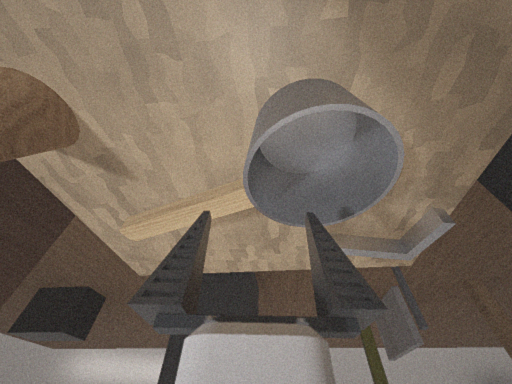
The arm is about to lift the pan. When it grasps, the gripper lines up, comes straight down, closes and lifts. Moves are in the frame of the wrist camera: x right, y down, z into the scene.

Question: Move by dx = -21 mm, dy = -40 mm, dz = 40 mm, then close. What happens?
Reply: It's held firmly, and lifts cleanly.
